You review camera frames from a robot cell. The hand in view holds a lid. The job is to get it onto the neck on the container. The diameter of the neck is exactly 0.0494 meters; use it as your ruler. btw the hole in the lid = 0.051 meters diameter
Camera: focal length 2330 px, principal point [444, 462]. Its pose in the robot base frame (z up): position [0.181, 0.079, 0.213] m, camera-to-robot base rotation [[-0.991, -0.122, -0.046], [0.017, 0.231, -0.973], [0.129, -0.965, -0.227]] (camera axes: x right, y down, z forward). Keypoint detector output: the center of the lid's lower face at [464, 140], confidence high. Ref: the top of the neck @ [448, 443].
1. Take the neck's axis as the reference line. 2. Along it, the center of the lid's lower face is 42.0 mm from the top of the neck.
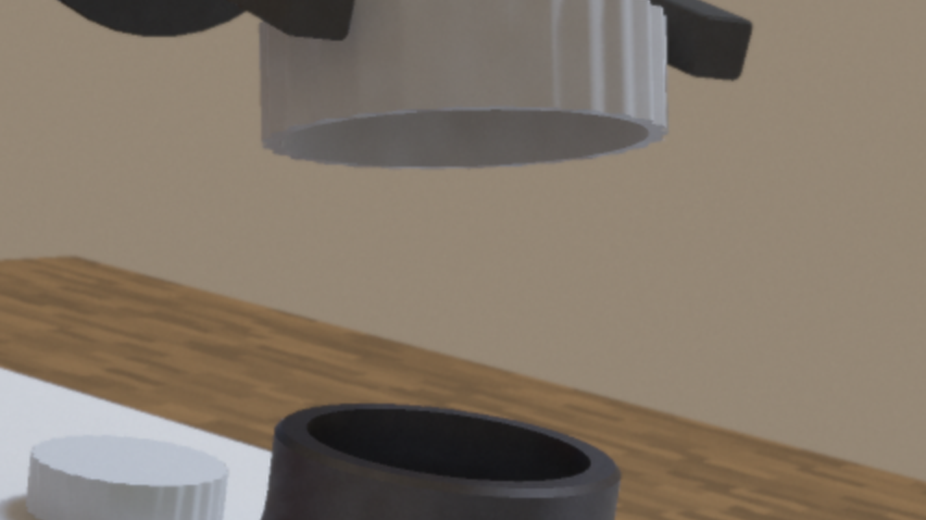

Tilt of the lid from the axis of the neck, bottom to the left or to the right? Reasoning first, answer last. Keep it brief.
Bottom at [464, 140]
10 mm back along its center line: [463, 68]
If it were straight, that would be at [474, 68]
The difference has a component of 11.4 px to the left
At about 7.25 px/mm, that's 11.4 / 7.25 = 1.6 mm
Its top leans asin(1.6 / 10) = 9° that way, so its bottom points to the right
=> Right
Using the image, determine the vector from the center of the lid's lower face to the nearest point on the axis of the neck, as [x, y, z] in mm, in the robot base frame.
[-3.2, 4.3, 0.0]
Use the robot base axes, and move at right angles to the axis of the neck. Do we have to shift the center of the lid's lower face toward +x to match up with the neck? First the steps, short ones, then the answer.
Move to the right ≈ 3.4 mm, along [-1.00, 0.04, 0.00]
Move further from the camera ≈ -4.2 mm, along [-0.04, -1.00, 0.00]
x: 3.4 × -1.0 + -4.2 × -0.04 = -3.2 mm
=> No
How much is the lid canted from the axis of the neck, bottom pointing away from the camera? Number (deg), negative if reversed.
-14
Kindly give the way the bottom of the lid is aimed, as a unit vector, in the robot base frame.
[-0.15, 0.25, -0.96]
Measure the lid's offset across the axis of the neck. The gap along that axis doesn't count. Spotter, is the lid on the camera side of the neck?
No
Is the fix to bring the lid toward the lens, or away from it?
Toward the lens, 4.2 mm.
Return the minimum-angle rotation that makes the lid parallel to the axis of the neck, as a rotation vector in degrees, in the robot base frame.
[-14, -9, 0]
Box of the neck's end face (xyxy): [281, 403, 614, 488]
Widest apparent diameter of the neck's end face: 336 px
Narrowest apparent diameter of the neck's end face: 73 px
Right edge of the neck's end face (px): [615, 465]
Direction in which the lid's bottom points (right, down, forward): [0.03, 1.00, -0.01]
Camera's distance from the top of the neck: 32.8 cm
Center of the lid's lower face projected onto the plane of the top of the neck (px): [426, 433]
